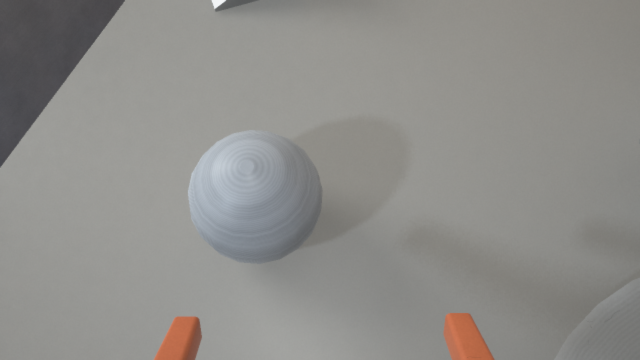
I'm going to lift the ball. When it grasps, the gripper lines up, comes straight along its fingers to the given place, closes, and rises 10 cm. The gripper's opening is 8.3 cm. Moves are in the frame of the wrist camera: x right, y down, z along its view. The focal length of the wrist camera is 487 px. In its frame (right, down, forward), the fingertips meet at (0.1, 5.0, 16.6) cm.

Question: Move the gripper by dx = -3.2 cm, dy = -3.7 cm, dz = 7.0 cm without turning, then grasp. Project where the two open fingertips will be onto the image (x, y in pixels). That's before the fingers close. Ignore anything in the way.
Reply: (170, 207) and (341, 205)

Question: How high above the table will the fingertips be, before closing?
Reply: 4.0 cm

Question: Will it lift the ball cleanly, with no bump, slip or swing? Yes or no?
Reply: Yes

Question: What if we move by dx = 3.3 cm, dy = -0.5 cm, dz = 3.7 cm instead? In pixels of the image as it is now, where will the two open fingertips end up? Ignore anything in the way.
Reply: (302, 288) and (501, 285)

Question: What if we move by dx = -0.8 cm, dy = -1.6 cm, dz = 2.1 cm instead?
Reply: (194, 270) and (410, 267)

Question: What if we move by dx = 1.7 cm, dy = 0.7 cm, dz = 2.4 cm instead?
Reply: (260, 327) and (473, 325)

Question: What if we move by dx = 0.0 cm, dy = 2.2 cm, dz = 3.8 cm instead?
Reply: (223, 352) and (421, 349)
